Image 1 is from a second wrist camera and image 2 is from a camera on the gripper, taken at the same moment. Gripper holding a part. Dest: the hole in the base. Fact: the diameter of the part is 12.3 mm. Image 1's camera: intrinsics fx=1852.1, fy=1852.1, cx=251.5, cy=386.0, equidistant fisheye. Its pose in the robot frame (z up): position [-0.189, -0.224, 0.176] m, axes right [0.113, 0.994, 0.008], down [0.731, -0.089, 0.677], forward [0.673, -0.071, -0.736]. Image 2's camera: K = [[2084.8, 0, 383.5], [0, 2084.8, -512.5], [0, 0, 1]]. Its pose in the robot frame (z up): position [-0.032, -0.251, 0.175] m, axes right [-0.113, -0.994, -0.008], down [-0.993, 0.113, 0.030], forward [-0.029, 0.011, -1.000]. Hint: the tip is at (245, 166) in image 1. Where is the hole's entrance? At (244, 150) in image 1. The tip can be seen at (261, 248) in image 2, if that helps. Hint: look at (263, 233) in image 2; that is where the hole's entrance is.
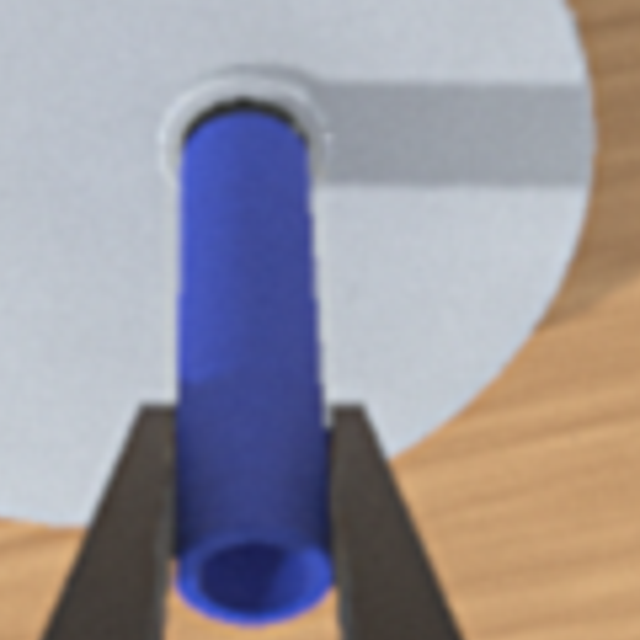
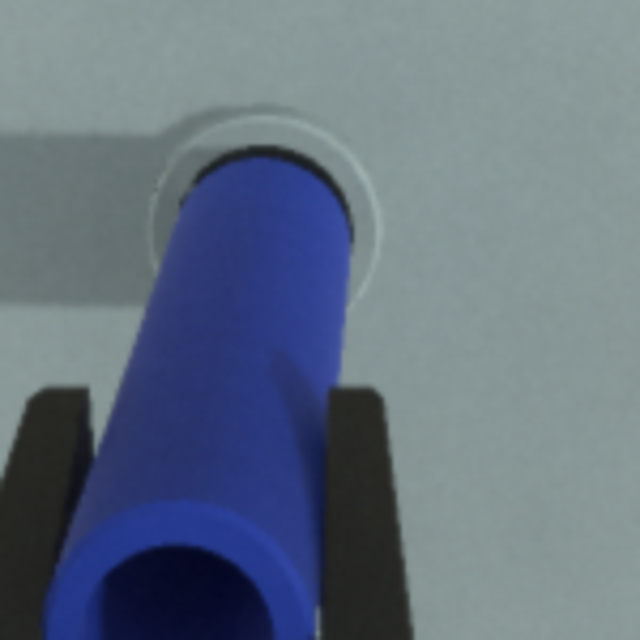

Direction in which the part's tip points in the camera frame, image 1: [-0.02, -0.71, 0.71]
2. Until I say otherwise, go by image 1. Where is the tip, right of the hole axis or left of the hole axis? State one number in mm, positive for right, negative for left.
0.0
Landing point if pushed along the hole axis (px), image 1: (244, 150)
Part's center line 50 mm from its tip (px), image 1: (254, 579)
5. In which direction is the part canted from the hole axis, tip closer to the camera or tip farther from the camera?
Closer
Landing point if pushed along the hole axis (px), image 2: (263, 233)
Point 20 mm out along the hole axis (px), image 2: (242, 361)
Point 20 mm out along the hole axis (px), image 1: (245, 283)
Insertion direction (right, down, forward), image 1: [-0.01, -0.68, 0.74]
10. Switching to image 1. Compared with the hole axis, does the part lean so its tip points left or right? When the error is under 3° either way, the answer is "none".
none
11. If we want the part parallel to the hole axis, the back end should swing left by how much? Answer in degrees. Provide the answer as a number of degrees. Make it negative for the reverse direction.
0
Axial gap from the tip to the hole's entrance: 2.6 mm
